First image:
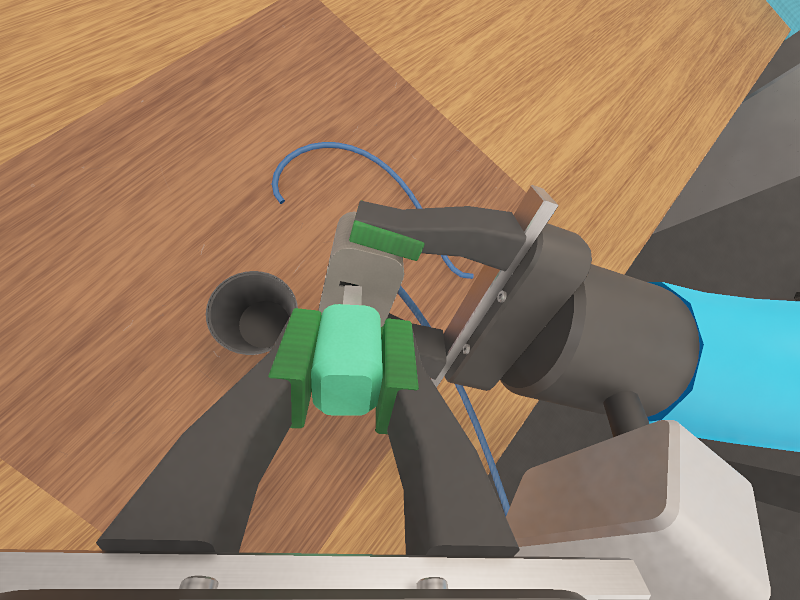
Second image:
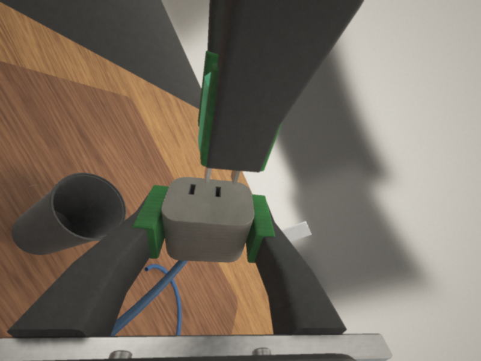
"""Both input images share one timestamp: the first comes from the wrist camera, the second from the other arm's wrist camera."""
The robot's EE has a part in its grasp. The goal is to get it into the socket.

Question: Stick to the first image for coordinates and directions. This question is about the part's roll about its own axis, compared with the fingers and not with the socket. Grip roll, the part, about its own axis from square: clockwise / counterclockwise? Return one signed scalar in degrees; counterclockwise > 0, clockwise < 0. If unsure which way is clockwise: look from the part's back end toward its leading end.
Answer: +3
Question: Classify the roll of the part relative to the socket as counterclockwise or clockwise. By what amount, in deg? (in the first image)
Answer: Counterclockwise, 11°
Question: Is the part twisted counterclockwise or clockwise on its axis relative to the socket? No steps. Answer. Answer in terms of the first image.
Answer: Counterclockwise
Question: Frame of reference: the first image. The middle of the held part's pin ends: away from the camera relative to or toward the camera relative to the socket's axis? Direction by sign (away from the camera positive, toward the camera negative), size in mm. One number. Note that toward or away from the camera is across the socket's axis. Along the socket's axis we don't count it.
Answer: -6.2
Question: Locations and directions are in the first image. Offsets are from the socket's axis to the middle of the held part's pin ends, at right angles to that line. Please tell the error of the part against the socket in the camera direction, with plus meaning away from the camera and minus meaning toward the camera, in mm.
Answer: -6.2 mm
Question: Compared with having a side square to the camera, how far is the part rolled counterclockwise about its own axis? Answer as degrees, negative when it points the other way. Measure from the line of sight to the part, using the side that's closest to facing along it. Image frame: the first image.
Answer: +1
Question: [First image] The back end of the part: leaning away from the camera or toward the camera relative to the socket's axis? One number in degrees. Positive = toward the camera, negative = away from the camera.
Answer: +4
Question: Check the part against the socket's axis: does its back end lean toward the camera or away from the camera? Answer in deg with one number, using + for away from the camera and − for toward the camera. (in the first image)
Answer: -4
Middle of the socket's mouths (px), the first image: (345, 297)
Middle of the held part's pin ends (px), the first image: (352, 300)
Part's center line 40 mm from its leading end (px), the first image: (346, 384)
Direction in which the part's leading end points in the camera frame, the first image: [-0.08, -0.60, 0.80]
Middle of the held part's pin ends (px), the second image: (220, 180)
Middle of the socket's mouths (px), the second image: (205, 190)
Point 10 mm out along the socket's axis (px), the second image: (206, 174)
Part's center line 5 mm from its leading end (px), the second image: (221, 172)
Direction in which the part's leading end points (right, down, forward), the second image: [-0.23, 0.76, 0.61]
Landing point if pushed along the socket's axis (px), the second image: (218, 194)
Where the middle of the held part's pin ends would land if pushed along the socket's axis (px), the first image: (354, 286)
